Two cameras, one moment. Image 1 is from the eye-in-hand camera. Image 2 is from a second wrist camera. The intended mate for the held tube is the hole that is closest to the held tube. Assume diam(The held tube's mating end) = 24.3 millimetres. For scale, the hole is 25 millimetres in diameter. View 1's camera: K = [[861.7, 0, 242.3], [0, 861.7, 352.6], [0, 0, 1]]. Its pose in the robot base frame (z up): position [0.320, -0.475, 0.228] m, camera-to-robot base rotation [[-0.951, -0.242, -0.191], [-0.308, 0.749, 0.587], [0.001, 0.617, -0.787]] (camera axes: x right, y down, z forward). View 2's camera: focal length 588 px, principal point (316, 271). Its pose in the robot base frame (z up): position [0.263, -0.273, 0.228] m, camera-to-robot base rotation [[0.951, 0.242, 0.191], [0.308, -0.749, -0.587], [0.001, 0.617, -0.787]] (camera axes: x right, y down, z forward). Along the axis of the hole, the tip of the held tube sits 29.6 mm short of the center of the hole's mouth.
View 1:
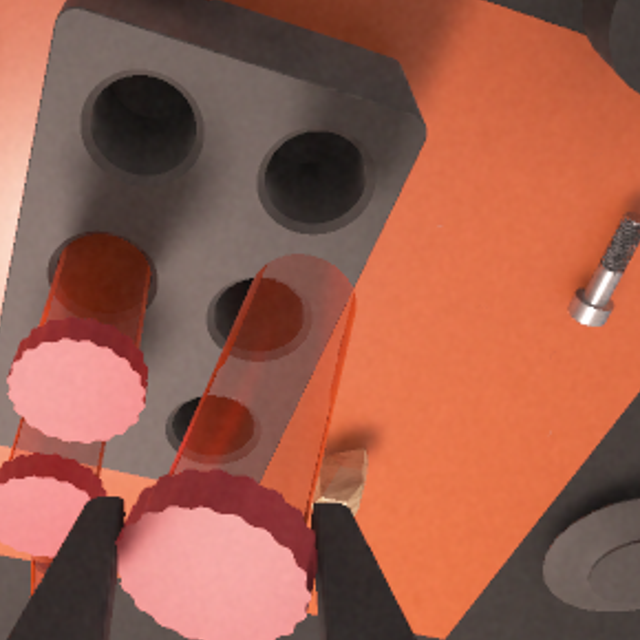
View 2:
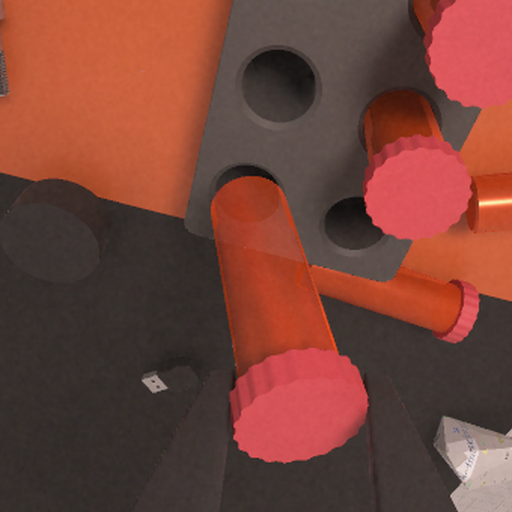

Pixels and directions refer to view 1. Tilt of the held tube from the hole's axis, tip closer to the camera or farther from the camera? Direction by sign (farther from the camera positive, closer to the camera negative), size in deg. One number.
5
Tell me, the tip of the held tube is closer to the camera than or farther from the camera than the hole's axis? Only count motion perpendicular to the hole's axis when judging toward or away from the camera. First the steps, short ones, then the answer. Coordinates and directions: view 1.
View 1: tip at (303, 299), hole at (316, 182)
View 2: tip at (248, 207), hole at (247, 197)
Let g be the gap along the axis, d the offset away from view 1's camera, and s the offset to the right in view 1
s ≈ -6.3 mm
In view 1 it looks 25.2 mm out along the axis: 0.46 g + 0.89 d + 0.03 s = 25.2
In view 2 it looks 3.0 mm out along the axis: 0.52 g - 0.79 d + 0.31 s = 3.0
Solving: g = 29.6 mm, d = 13.2 mm
Answer: farther
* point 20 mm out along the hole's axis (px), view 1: (322, 223)
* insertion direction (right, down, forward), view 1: [0.00, -0.62, 0.79]
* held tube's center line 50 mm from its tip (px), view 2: (276, 317)
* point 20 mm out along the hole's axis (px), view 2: (242, 227)
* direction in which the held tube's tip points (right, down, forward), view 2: [-0.23, -0.64, 0.73]
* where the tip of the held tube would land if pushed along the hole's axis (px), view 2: (256, 163)
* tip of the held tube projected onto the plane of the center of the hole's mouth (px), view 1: (296, 233)
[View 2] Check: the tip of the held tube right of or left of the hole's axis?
right
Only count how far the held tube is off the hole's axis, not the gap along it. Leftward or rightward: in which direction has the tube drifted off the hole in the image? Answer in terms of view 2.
Rightward
